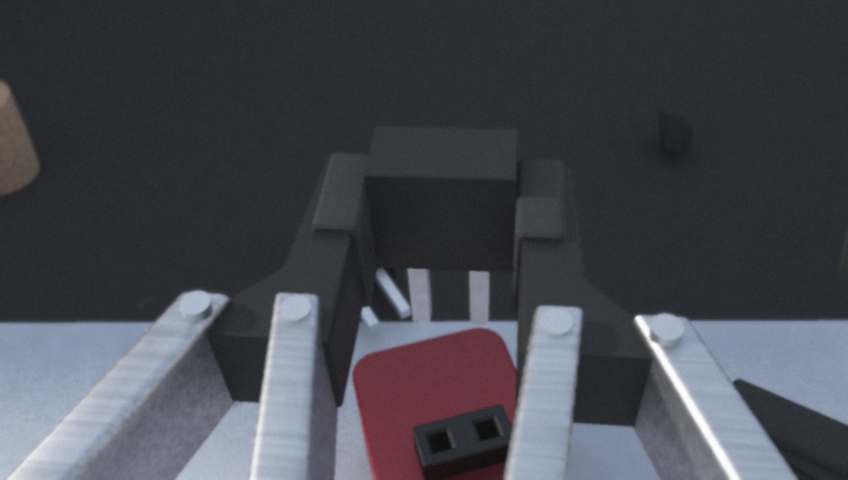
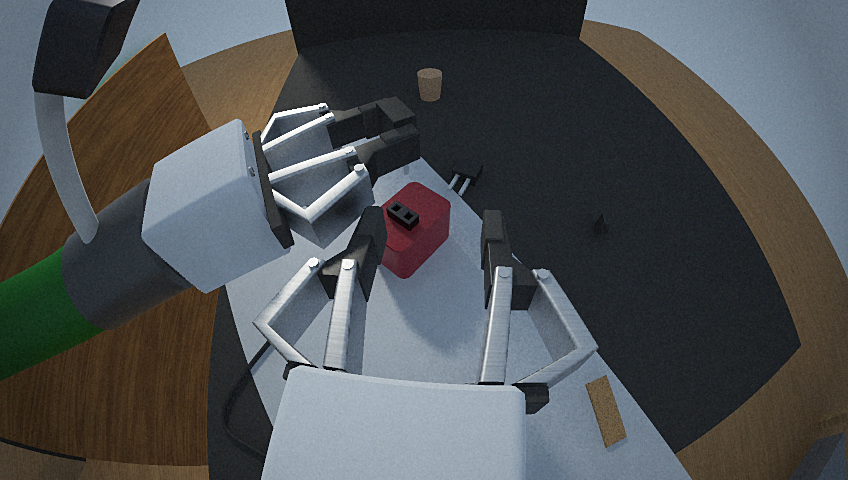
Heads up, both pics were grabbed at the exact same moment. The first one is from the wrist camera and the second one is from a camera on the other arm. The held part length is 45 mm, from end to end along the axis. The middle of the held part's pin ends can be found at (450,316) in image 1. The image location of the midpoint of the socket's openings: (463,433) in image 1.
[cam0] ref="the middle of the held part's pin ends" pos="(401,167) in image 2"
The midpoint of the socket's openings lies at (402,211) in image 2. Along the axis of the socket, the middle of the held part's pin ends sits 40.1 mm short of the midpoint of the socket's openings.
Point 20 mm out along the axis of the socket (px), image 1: (462,387)
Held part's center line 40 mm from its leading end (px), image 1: (444,172)
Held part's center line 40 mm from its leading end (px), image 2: (395,115)
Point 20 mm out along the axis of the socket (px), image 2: (399,193)
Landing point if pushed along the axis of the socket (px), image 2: (405,207)
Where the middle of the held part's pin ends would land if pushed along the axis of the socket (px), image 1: (454,418)
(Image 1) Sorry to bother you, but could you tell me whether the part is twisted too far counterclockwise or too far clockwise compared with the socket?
Clockwise
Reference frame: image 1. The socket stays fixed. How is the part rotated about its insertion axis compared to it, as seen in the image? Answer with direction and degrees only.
clockwise 21 degrees
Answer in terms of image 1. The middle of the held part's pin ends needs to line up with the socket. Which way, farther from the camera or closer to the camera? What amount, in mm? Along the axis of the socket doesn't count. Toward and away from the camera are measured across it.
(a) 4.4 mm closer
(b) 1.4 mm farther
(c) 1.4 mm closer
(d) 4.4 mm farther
a
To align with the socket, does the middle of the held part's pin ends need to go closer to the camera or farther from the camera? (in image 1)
Closer
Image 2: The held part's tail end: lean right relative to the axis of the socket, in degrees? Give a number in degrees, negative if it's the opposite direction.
0
